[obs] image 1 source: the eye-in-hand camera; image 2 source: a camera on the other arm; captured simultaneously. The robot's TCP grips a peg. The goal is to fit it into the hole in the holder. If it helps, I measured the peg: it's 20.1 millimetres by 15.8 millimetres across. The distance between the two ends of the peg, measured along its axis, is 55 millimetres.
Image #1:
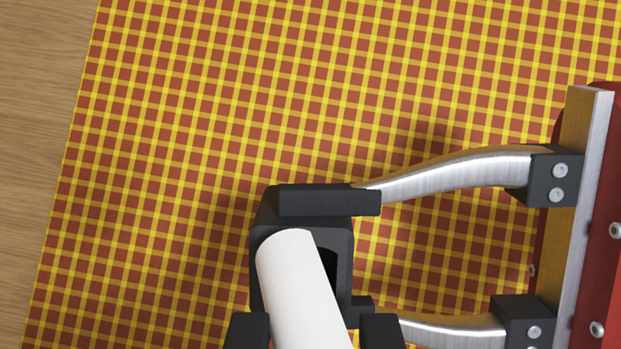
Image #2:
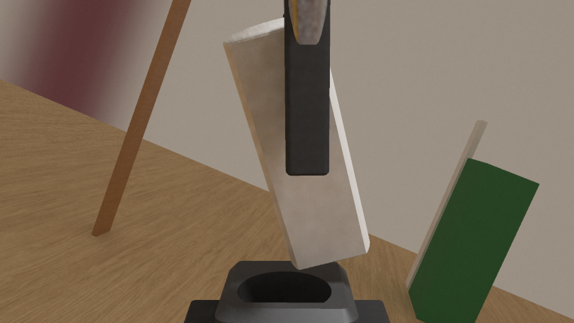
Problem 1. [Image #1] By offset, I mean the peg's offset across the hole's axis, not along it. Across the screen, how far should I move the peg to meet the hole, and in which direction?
8 mm to the right
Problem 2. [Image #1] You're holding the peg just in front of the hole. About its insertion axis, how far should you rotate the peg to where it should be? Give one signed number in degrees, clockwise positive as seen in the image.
+2°
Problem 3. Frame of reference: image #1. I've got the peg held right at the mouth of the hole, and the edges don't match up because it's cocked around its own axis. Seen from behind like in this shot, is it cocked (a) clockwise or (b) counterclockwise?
b
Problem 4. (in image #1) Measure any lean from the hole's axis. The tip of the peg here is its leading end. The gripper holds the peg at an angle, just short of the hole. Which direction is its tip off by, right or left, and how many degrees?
Left, 15 degrees
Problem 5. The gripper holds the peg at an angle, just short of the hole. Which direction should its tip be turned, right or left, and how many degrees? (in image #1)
Right, 15 degrees
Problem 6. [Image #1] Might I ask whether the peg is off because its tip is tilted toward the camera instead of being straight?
Yes
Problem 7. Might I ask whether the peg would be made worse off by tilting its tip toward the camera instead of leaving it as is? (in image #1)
Yes
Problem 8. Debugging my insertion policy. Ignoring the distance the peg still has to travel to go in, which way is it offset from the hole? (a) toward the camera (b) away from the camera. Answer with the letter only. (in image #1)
a
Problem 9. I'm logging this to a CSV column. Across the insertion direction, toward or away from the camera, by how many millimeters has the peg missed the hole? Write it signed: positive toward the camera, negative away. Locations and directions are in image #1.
11
